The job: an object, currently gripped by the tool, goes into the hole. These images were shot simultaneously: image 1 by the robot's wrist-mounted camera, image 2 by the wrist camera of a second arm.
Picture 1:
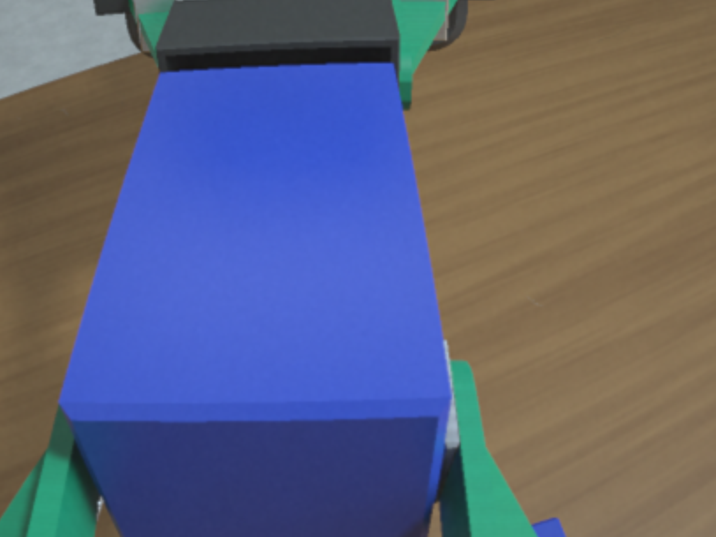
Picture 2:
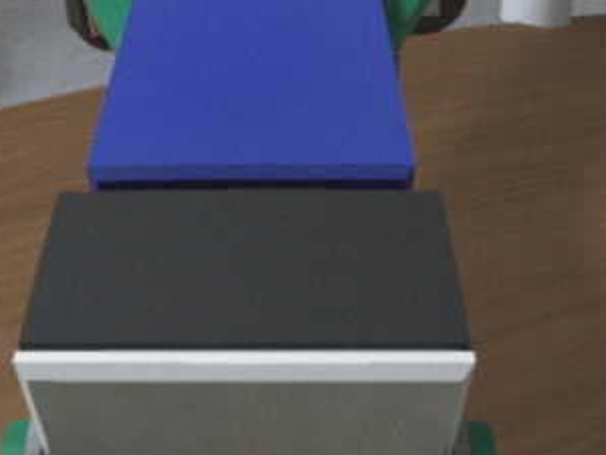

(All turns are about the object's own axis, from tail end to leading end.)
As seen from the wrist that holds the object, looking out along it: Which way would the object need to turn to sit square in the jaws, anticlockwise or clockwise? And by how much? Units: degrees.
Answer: 4 deg clockwise

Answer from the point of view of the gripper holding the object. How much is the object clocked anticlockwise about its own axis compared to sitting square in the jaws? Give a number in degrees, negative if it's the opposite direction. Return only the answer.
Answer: 4

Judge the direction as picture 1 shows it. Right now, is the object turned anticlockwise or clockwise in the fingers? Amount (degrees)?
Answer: 4 deg anticlockwise

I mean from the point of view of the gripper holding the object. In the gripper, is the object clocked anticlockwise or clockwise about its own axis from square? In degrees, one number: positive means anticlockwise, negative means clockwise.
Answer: 4
